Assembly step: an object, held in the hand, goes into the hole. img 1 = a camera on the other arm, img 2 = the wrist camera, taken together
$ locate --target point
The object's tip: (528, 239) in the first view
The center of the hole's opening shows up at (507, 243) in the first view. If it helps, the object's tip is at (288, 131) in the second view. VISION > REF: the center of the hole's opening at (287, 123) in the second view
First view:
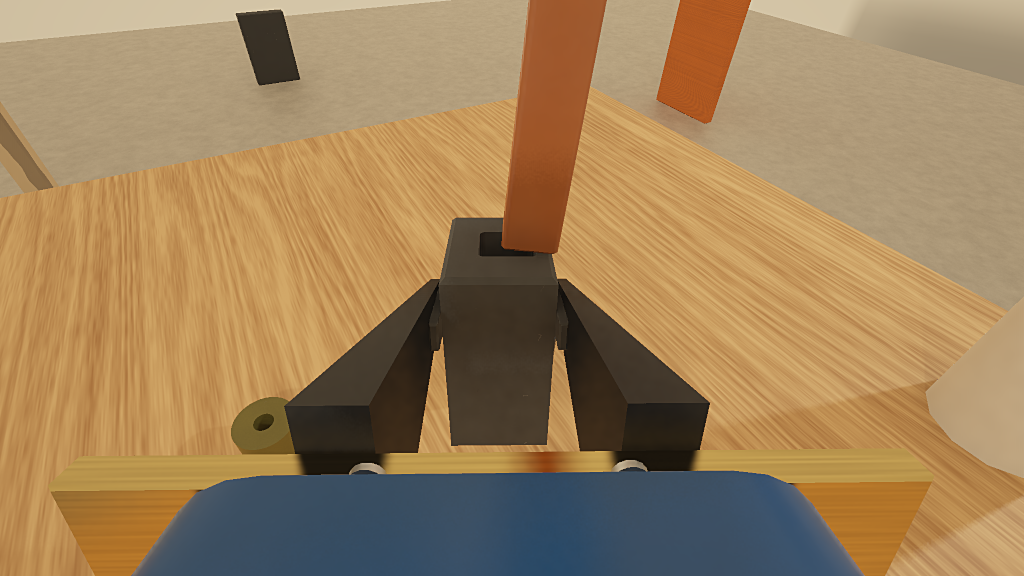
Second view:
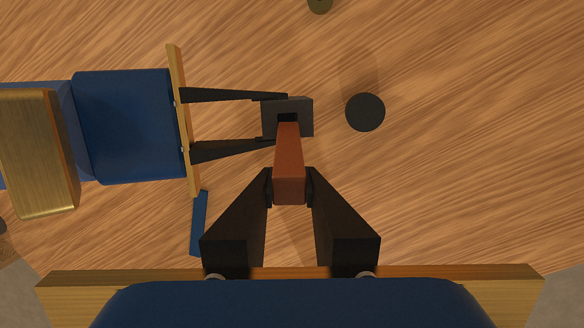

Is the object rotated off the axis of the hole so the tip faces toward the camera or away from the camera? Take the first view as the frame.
Away
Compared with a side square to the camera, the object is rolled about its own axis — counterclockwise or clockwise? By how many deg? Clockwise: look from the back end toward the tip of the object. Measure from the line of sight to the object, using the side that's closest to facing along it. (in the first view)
Counterclockwise, 5.3 degrees
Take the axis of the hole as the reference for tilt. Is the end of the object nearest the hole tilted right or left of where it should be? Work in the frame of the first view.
left
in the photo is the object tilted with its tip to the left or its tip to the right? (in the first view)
left
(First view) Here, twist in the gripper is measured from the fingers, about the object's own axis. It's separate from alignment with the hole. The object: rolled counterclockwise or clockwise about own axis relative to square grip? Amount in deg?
0.0 degrees
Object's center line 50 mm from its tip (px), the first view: (559, 43)
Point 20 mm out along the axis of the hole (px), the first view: (507, 174)
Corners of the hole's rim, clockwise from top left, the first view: (480, 232), (533, 231), (537, 256), (478, 256)
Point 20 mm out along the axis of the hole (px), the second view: (289, 127)
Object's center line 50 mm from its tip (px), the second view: (288, 153)
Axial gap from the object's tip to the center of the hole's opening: 1 mm
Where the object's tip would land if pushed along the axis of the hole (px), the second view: (288, 130)
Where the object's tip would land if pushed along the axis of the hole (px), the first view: (528, 243)
